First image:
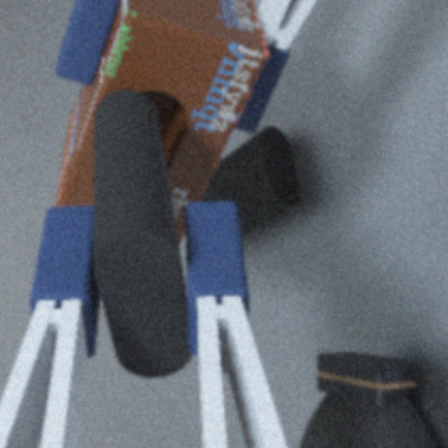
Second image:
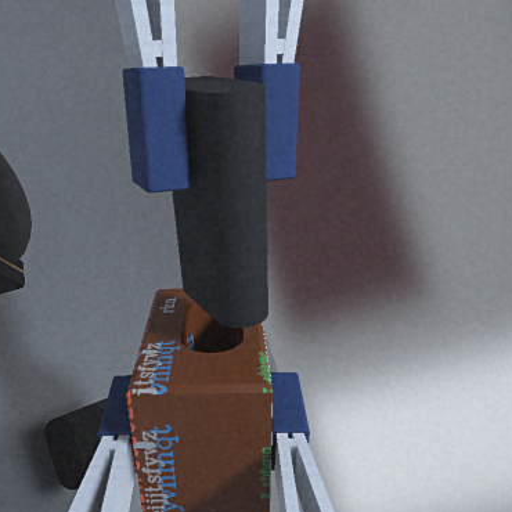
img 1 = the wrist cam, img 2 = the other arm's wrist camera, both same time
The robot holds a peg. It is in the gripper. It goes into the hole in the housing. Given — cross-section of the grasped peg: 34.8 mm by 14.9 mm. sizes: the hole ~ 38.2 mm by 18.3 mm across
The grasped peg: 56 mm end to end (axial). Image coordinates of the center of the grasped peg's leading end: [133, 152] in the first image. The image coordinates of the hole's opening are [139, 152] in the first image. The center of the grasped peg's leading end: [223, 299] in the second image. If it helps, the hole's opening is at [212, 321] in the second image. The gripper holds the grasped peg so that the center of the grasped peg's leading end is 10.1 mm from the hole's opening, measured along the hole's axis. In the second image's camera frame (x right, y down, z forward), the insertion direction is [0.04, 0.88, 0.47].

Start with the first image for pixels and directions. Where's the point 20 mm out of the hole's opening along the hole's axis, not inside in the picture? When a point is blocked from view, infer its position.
[138, 199]
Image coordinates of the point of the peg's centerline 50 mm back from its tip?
[143, 286]
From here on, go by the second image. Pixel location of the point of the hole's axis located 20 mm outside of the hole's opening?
[210, 259]
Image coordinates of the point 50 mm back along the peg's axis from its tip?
[211, 112]
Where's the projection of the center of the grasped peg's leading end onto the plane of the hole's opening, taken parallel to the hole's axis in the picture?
[224, 330]
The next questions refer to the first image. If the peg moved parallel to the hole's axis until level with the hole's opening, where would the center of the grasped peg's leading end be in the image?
[133, 130]
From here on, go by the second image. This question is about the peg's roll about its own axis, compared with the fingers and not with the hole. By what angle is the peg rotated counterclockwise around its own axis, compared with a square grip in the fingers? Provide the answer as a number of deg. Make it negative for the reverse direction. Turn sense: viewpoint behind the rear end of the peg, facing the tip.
7
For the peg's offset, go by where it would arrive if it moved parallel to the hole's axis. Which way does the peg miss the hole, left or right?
right
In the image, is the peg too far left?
No
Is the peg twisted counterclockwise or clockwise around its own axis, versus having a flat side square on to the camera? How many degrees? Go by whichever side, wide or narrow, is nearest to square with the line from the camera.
Counterclockwise, 27 deg
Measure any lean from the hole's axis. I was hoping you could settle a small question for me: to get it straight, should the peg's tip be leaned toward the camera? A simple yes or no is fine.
Yes
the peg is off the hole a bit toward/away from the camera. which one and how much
toward, 6.0 mm
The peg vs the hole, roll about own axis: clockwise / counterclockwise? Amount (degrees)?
Counterclockwise, 28 deg
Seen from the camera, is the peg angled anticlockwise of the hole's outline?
Yes
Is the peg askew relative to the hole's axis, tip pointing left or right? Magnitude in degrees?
Right, 2 deg
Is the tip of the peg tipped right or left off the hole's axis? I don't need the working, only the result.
Right
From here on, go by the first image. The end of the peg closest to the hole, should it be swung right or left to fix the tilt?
It should be swung right.
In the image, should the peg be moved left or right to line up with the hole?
Right
